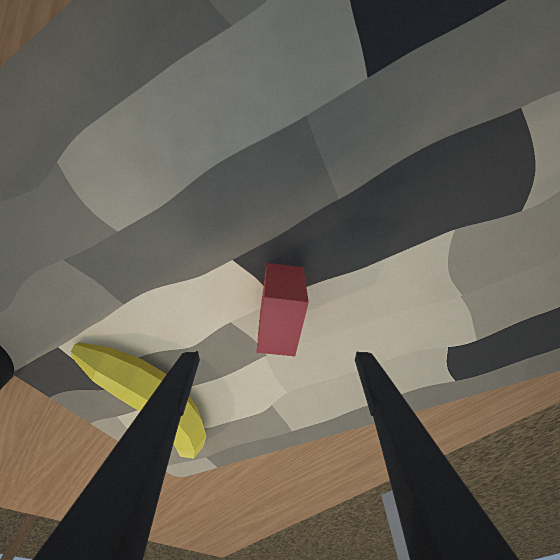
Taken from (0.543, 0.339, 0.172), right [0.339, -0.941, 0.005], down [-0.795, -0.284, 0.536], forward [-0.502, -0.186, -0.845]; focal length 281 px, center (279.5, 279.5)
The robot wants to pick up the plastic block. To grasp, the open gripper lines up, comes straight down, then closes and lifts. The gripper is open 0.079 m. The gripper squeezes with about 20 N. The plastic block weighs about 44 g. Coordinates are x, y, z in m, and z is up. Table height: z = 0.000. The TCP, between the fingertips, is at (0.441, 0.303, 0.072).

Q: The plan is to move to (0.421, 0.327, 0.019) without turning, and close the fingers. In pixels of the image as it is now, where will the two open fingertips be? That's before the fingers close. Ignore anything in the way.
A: (177, 307) and (292, 307)

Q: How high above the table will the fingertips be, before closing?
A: 0.019 m

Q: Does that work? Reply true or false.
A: false
